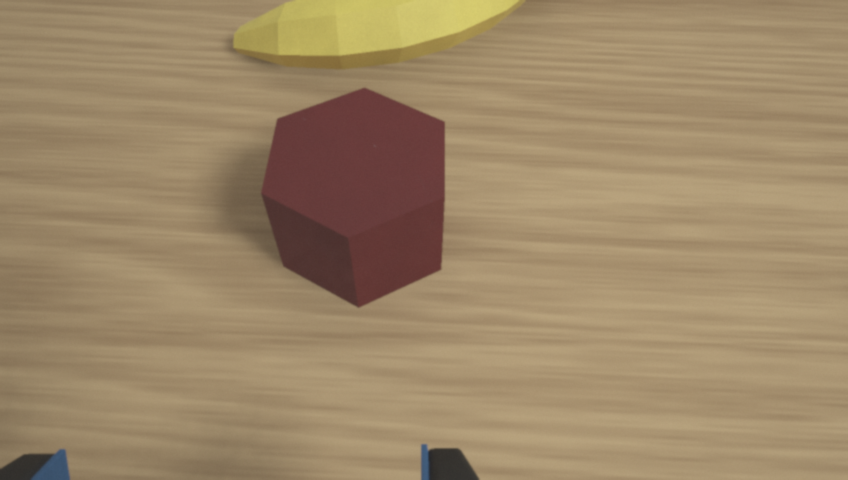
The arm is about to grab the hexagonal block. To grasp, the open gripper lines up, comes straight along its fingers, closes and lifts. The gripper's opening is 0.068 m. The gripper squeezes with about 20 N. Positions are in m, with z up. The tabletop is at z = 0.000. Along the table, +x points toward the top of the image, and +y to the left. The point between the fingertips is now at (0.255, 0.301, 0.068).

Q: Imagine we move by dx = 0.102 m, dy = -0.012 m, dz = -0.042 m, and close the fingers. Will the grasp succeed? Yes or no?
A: Yes

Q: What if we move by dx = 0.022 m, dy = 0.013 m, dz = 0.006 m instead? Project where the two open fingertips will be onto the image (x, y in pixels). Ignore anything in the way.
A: (28, 355) and (358, 351)
